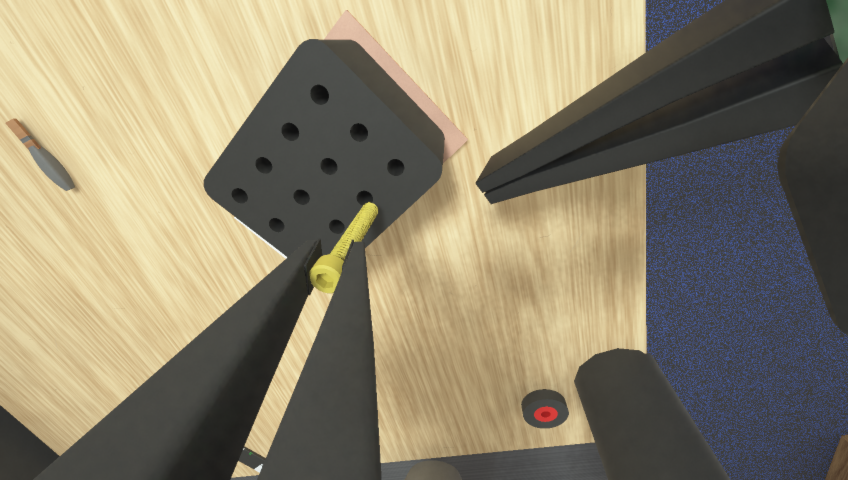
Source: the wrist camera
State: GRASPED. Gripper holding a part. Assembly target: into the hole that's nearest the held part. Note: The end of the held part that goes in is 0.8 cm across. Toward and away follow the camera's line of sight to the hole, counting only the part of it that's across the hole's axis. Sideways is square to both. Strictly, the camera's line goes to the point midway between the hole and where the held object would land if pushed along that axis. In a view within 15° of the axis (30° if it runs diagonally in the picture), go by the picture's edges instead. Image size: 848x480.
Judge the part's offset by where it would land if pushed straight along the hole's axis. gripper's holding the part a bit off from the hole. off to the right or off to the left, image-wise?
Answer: to the right

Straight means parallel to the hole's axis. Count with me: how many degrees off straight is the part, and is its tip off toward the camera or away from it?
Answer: 5 degrees, toward the camera.

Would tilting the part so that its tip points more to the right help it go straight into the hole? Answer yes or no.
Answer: no
